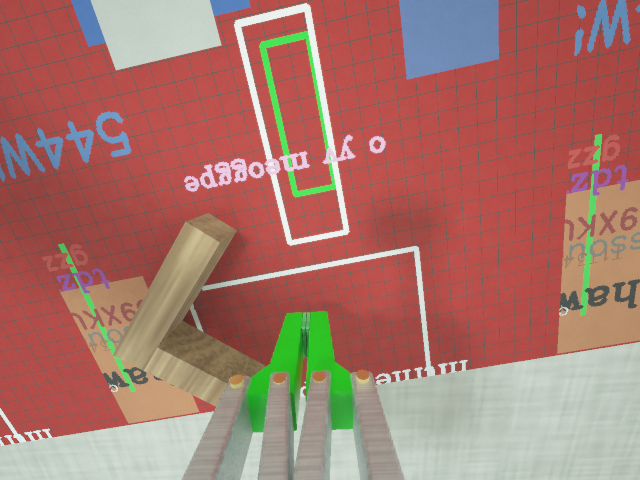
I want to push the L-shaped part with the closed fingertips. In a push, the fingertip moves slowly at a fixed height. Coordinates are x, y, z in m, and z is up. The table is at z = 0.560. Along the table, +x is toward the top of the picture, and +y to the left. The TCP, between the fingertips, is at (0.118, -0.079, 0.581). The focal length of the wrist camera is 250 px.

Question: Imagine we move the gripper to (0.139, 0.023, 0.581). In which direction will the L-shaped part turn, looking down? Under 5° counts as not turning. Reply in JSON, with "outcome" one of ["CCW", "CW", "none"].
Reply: {"outcome": "CCW"}

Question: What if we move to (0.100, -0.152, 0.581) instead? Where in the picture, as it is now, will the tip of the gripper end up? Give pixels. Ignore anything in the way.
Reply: (437, 353)

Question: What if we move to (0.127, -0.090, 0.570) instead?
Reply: (326, 300)

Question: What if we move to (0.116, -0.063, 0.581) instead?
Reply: (278, 328)
